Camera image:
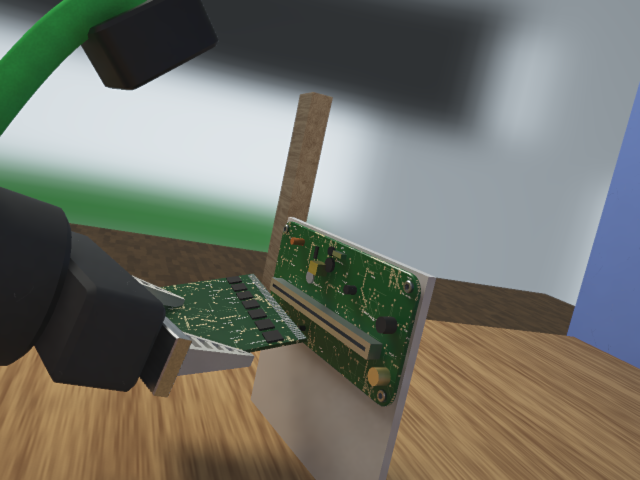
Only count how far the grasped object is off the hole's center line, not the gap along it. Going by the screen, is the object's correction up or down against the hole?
The correction is down on the screen.
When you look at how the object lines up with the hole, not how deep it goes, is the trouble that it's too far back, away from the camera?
Yes
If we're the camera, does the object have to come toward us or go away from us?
toward us
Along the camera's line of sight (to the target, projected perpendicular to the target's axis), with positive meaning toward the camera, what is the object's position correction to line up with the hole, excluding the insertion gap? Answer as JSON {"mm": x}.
{"mm": 5}
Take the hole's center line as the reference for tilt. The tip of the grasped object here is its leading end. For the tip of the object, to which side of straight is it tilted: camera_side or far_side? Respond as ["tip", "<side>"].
["tip", "camera_side"]
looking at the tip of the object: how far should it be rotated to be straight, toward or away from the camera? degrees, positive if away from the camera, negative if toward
+14°
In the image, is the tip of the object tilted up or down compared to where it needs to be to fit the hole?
up
